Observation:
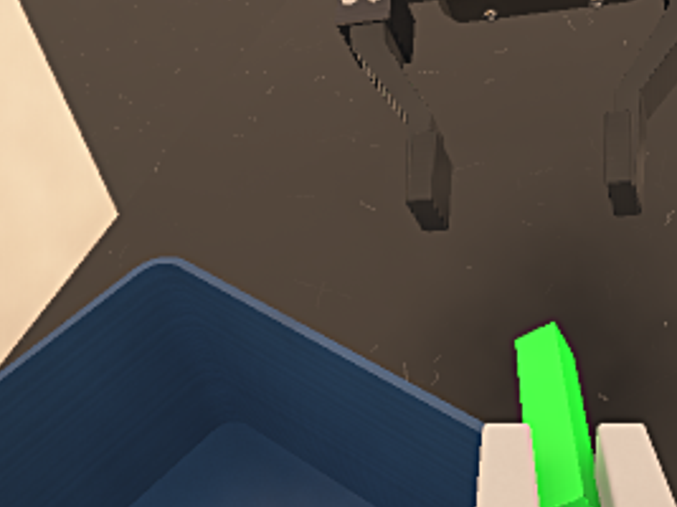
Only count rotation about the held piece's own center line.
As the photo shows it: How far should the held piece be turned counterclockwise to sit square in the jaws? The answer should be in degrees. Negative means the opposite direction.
-29

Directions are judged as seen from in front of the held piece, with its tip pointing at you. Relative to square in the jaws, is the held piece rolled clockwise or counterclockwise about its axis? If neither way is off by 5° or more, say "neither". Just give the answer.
Clockwise

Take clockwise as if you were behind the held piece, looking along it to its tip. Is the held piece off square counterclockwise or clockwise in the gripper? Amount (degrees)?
Counterclockwise, 29°
